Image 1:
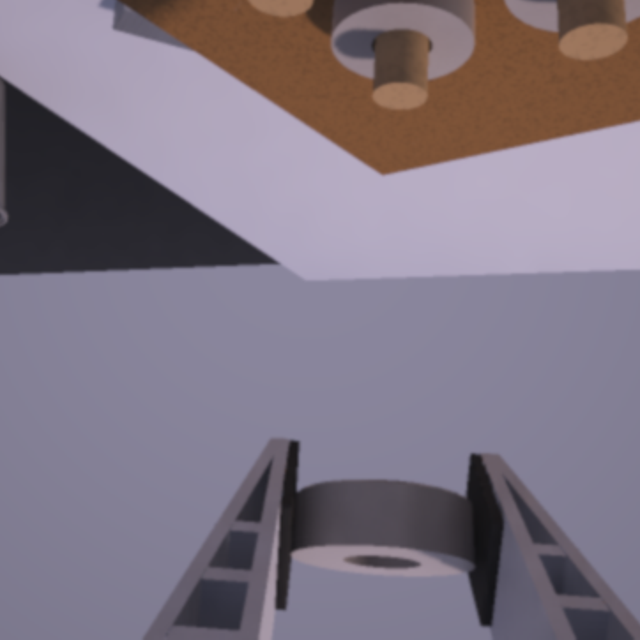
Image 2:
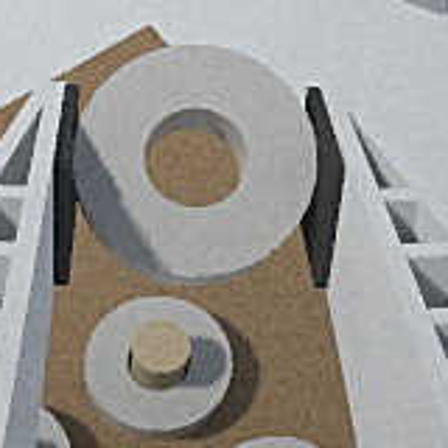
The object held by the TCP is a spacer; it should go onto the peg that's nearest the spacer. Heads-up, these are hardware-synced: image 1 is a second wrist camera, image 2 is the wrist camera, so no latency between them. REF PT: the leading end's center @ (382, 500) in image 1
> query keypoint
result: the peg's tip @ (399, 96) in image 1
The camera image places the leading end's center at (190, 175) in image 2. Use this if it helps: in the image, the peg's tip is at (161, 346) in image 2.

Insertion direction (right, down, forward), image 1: [0.07, -0.94, 0.34]
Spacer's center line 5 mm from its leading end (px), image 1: (382, 540)

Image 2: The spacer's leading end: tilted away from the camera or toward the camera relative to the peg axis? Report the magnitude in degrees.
Away, 13°
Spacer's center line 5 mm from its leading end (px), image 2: (194, 163)
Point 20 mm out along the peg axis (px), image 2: (168, 305)
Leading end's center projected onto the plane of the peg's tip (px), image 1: (398, 97)
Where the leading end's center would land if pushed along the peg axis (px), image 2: (162, 344)
